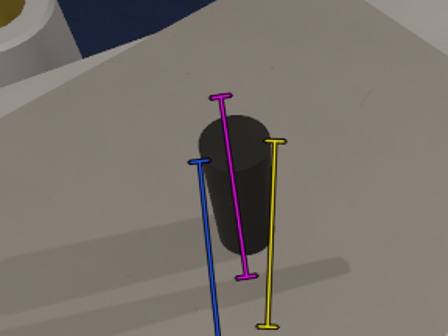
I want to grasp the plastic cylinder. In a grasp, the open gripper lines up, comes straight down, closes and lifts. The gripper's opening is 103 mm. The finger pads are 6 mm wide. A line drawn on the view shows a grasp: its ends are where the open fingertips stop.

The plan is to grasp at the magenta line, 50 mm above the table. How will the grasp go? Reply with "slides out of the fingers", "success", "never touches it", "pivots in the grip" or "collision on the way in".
success
